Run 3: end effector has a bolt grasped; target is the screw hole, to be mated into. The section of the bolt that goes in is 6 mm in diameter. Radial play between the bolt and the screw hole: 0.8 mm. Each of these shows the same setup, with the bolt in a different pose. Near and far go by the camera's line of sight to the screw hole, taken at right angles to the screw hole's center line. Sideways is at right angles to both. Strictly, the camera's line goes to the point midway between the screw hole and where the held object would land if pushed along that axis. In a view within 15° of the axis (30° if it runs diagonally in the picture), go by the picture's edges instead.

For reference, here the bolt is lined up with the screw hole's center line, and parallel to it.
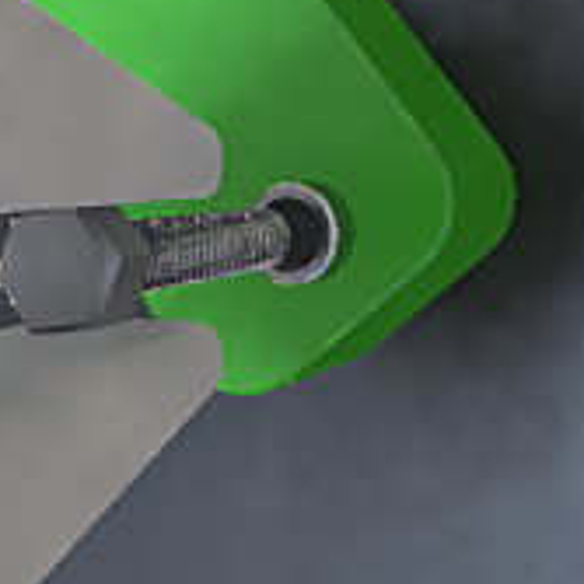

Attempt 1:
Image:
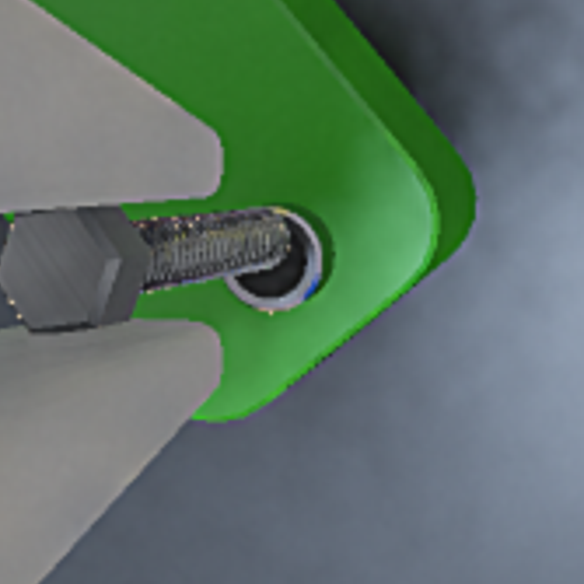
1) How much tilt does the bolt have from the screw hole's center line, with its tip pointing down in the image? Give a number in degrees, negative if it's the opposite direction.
7.3

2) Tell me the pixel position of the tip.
[262, 238]

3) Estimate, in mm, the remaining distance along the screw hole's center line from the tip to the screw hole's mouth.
1 mm

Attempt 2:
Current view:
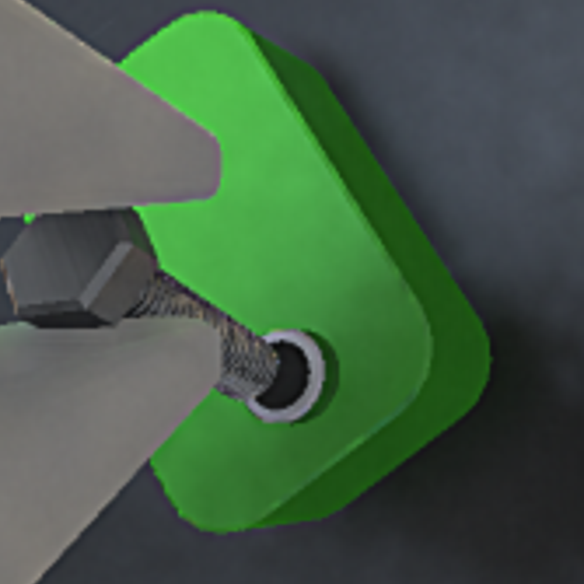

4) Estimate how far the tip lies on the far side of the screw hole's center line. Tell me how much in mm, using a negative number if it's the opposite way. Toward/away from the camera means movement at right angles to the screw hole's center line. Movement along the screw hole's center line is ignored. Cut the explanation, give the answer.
-7

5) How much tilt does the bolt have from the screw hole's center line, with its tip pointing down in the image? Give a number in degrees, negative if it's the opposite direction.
15.2

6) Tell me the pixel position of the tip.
[249, 370]

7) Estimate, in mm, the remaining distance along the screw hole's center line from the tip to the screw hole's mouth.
17 mm

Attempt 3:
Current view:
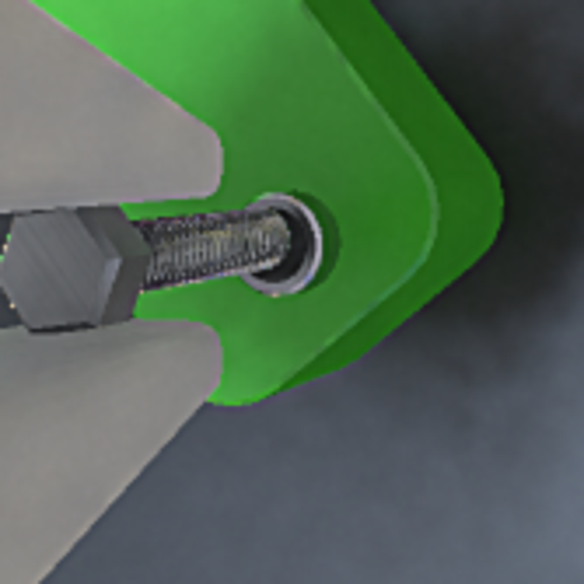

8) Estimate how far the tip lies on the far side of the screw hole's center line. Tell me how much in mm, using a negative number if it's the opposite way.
-1

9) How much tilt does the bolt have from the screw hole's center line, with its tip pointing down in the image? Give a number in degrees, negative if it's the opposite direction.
0.0

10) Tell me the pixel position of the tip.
[262, 238]

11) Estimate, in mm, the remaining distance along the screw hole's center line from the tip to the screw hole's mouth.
4 mm

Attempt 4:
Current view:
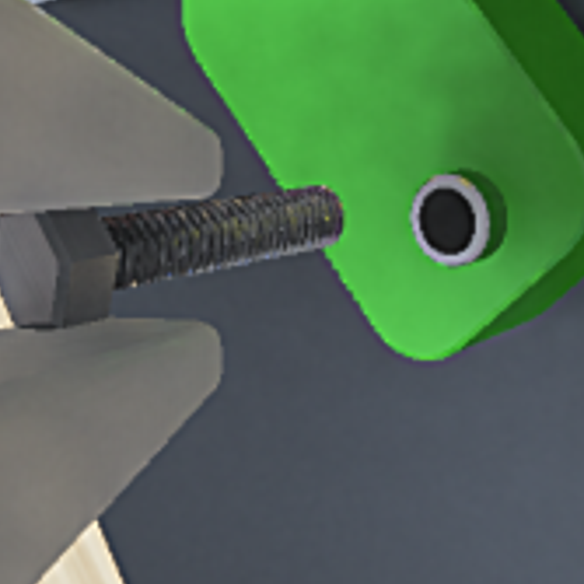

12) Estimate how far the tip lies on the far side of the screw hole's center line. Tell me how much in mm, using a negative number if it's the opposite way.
-1

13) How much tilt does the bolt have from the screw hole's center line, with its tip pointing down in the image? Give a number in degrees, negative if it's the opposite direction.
1.8

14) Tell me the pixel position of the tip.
[324, 215]

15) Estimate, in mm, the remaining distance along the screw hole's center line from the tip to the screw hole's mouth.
19 mm

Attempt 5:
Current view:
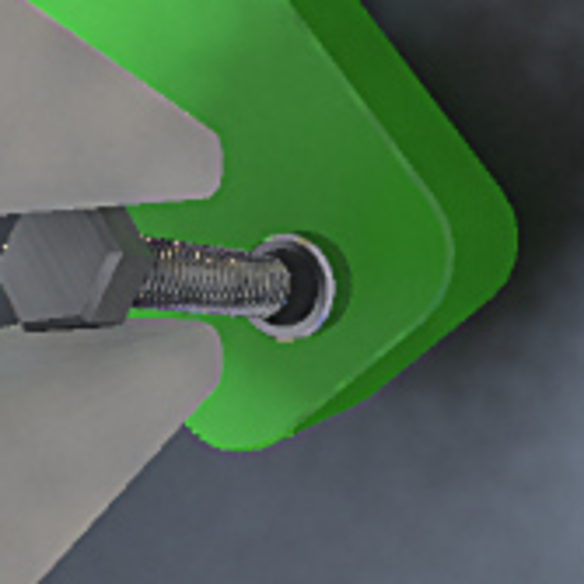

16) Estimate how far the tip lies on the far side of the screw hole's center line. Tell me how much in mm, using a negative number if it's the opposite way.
1

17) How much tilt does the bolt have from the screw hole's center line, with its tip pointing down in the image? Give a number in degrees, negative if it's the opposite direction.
10.3

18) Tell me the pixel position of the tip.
[263, 286]

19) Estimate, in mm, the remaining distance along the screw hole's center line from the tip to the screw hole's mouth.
1 mm

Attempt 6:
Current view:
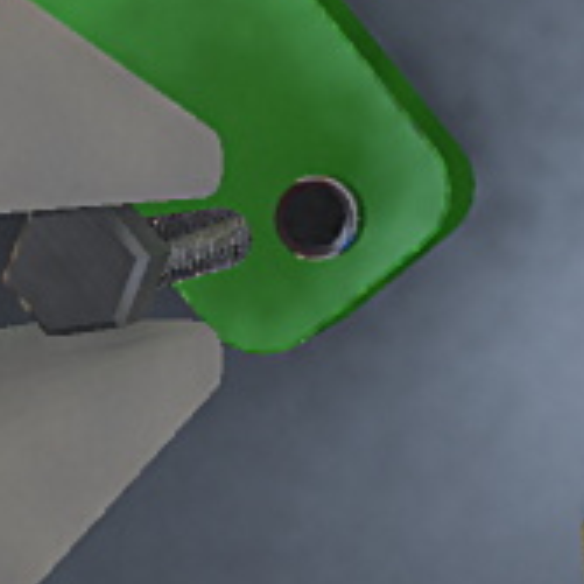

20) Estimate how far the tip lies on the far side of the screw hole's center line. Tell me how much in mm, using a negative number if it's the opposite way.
0

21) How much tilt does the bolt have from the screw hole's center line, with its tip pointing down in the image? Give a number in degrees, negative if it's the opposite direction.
0.1

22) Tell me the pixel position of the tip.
[222, 237]

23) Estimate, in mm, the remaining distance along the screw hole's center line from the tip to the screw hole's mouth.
29 mm

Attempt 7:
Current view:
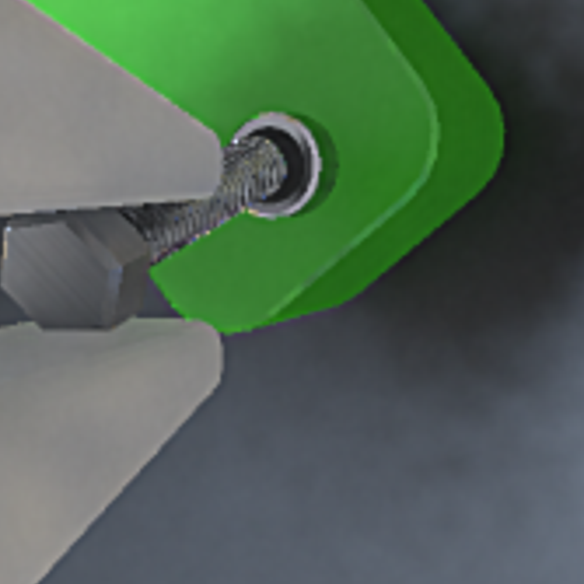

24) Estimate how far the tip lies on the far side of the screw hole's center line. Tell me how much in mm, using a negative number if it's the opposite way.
0

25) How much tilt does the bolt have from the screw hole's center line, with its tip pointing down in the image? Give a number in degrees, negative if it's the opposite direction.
-16.2

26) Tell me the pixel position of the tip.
[258, 164]

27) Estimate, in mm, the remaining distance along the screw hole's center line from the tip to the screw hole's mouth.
2 mm
